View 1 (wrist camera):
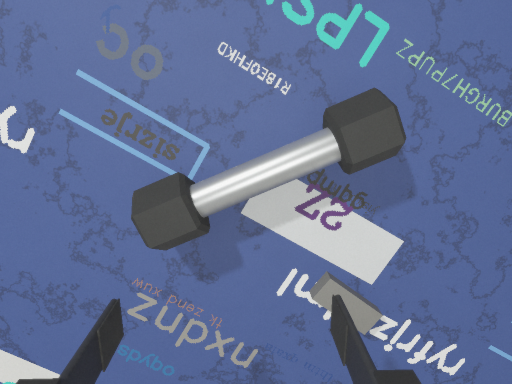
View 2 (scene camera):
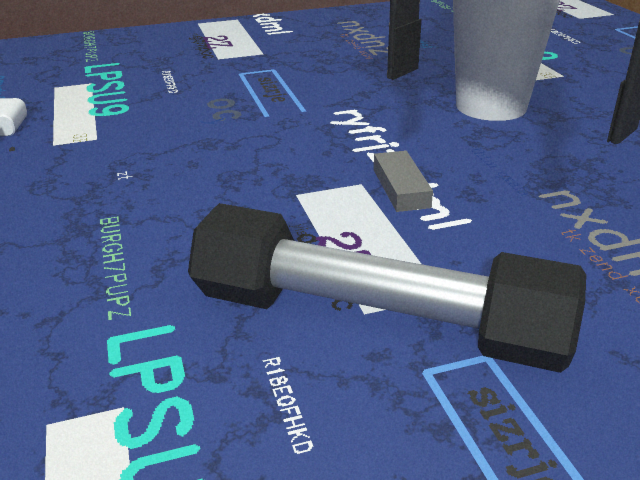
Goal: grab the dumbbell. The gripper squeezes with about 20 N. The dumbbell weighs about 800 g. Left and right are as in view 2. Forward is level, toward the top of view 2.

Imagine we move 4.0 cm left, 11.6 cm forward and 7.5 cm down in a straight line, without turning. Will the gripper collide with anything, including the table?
No
